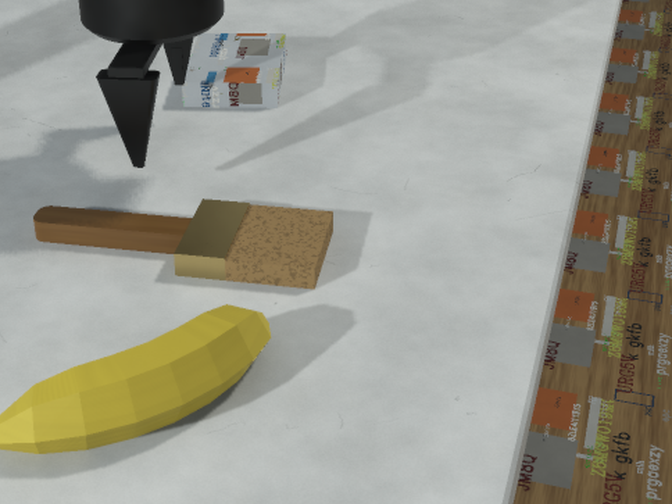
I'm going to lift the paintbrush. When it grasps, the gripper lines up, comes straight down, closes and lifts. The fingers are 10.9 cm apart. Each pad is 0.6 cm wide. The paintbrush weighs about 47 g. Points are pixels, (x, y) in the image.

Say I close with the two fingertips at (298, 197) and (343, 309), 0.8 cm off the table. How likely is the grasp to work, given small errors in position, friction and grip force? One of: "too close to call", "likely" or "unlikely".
unlikely
